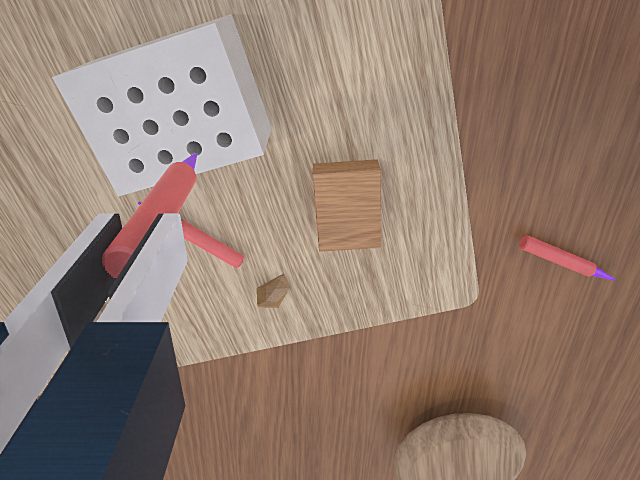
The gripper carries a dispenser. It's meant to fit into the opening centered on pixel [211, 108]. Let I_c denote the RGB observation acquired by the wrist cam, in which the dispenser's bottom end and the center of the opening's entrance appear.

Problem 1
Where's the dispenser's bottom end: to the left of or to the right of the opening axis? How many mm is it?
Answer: right, 7 mm

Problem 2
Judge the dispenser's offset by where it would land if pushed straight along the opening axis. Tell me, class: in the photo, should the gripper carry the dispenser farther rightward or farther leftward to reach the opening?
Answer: It should carry it farther leftward.

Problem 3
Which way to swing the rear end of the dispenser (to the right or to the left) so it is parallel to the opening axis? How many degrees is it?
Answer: 0°

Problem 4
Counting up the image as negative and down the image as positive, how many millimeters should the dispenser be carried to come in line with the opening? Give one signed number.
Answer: -1 mm

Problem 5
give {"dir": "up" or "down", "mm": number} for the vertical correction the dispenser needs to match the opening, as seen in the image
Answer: {"dir": "up", "mm": 1}
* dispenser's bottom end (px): (195, 154)
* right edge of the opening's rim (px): (219, 108)
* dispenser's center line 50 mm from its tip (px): (158, 210)
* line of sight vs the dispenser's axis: 24°
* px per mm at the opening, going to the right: 1.9
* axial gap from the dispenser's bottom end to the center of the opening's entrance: 67 mm
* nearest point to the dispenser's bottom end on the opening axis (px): (178, 152)
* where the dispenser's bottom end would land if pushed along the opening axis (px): (224, 111)
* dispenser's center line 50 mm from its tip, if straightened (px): (158, 210)
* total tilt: 0°
